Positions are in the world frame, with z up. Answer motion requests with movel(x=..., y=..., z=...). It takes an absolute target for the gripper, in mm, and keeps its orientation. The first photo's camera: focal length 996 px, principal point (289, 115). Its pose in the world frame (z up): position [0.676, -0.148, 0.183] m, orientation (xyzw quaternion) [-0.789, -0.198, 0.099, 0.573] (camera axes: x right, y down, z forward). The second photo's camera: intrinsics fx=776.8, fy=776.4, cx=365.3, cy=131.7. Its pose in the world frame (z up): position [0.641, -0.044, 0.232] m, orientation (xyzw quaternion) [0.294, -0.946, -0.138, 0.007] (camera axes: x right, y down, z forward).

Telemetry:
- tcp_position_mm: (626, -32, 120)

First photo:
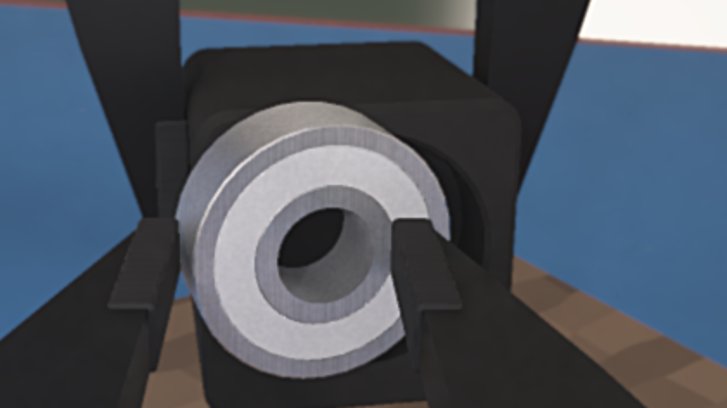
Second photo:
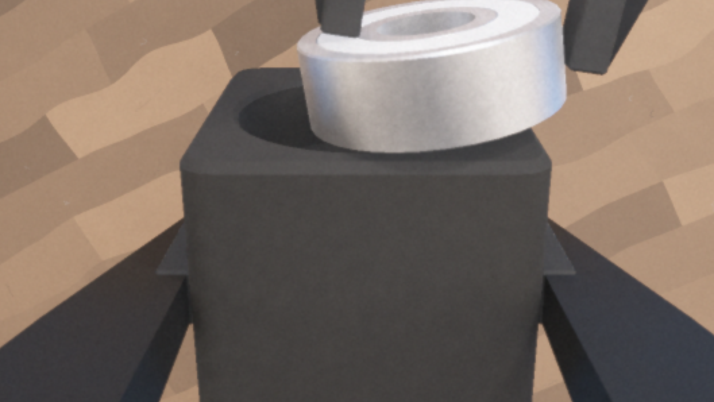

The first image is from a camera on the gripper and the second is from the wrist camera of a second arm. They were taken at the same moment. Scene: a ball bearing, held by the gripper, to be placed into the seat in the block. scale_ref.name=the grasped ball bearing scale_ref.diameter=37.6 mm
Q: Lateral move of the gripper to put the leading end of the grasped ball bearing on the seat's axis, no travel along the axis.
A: movel(x=636, y=-26, z=113)

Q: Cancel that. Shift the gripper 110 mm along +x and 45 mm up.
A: movel(x=736, y=-32, z=165)
